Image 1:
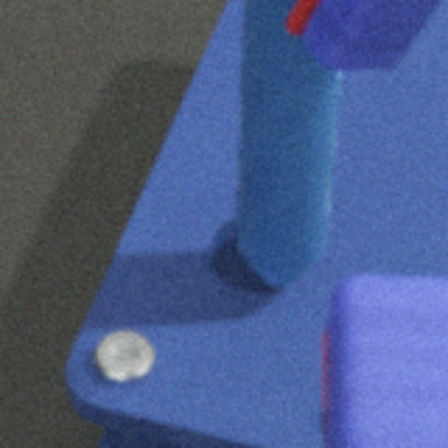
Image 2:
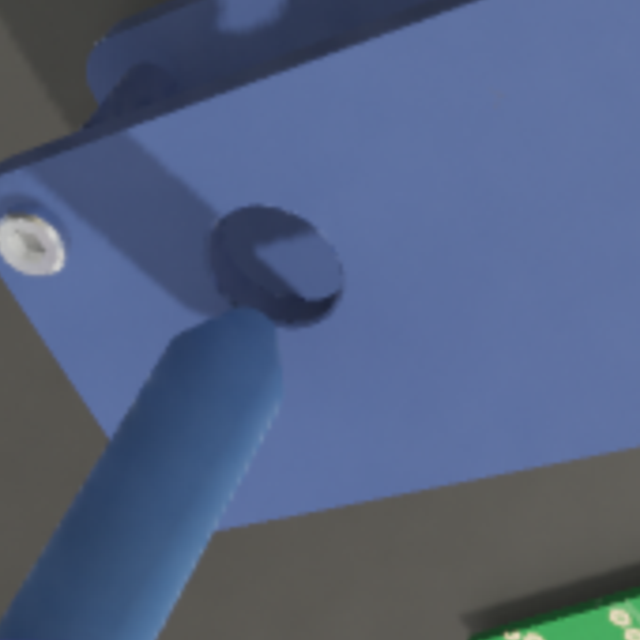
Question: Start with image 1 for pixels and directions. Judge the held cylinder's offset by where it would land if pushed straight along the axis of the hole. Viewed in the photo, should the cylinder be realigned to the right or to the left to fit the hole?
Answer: Left
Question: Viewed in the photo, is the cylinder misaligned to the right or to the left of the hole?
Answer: Right
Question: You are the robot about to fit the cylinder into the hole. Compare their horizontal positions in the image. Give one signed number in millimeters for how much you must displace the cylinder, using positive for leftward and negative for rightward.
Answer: +2.2 mm
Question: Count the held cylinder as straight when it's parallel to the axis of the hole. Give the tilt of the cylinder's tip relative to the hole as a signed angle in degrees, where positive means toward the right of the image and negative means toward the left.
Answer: -2°
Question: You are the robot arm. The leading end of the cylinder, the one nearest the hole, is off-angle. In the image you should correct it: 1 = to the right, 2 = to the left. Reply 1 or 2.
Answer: 1
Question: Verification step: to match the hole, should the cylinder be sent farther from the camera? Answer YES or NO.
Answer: YES
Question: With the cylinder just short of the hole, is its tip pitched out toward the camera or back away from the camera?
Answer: Back away from the camera
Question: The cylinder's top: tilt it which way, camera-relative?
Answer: Away from the camera.
